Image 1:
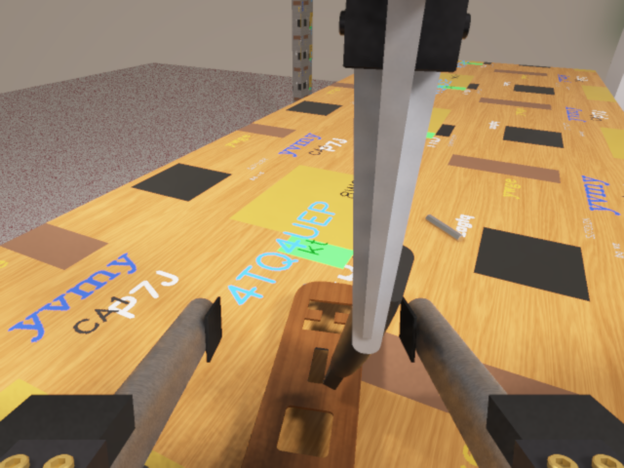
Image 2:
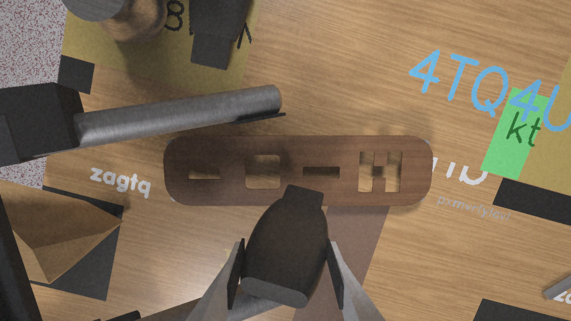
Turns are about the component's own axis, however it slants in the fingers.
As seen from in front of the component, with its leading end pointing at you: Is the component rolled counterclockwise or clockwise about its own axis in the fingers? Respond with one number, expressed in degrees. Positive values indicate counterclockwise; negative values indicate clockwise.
+9.2
